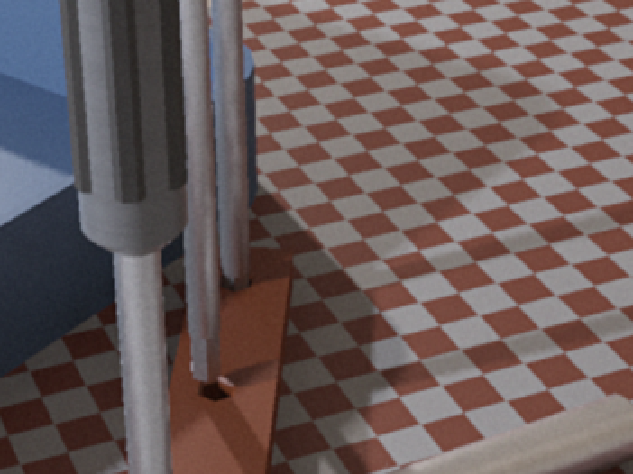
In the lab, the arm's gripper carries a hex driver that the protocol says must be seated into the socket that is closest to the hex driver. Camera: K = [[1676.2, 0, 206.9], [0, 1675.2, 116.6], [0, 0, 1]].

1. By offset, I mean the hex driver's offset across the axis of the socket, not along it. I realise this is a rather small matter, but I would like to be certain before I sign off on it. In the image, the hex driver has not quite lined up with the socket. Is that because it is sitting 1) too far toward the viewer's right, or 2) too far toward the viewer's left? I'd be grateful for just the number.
2

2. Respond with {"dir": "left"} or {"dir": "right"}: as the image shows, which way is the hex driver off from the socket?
{"dir": "left"}

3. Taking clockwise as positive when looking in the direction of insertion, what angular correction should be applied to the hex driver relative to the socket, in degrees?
11°

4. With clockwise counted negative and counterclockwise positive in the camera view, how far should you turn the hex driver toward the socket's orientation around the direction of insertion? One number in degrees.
-11°

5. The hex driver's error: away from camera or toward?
Away from the camera.
